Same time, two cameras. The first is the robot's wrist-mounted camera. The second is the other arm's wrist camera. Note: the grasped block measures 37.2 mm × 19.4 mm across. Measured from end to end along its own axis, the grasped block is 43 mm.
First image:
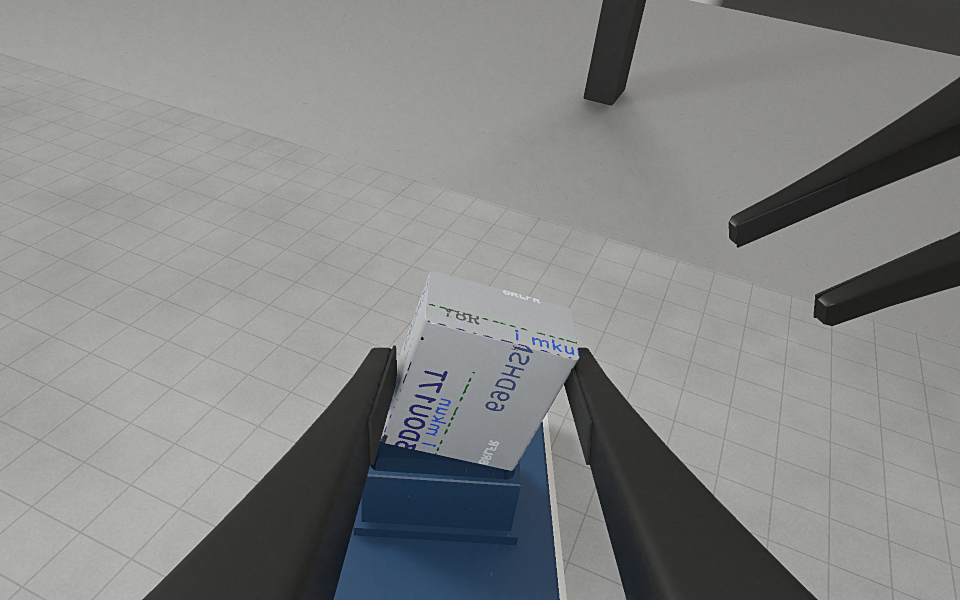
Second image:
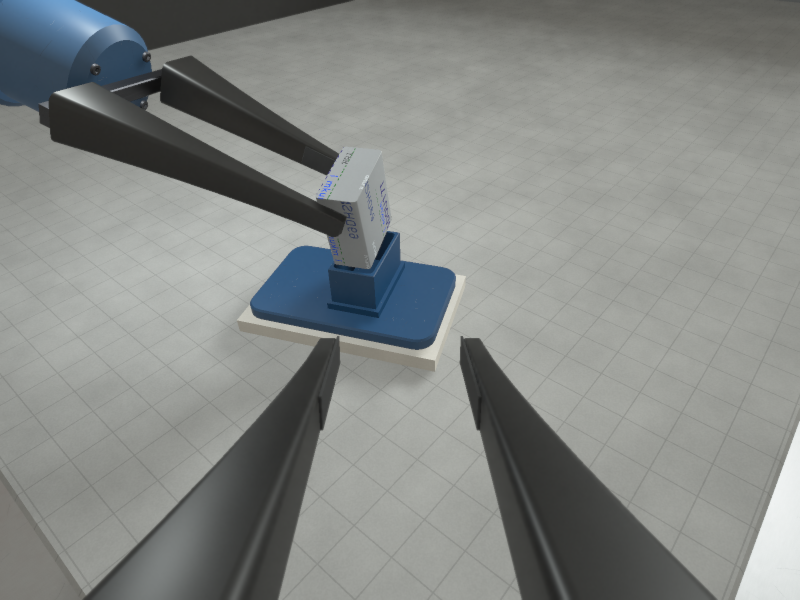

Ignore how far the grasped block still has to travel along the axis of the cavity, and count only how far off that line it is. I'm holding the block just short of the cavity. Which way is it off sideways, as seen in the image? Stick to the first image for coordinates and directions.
Right.

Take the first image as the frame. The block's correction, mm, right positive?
-1.1 mm

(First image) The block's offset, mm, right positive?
1.1 mm

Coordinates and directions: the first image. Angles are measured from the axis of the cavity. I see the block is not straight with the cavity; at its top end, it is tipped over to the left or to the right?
It is tipped to the right.

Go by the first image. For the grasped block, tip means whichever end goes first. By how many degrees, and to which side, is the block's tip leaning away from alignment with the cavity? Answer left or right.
13 degrees, left

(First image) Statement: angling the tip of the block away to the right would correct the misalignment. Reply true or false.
true
